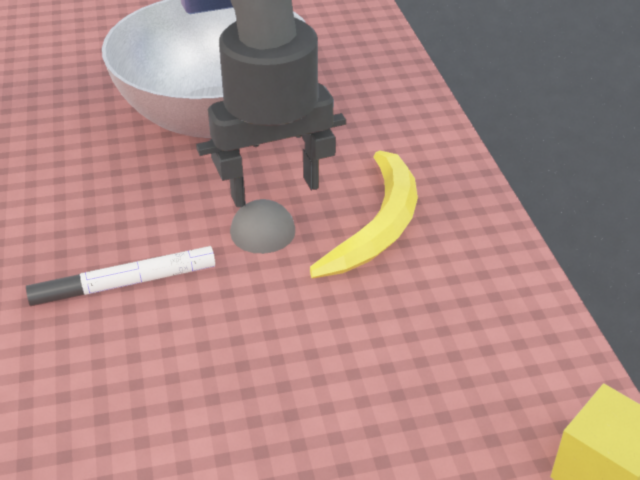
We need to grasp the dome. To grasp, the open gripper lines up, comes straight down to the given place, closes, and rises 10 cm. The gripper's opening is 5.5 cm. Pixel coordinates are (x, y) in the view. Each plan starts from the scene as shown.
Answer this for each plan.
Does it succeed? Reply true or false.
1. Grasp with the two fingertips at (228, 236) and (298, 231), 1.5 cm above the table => false
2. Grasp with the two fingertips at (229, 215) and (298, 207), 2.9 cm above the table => false
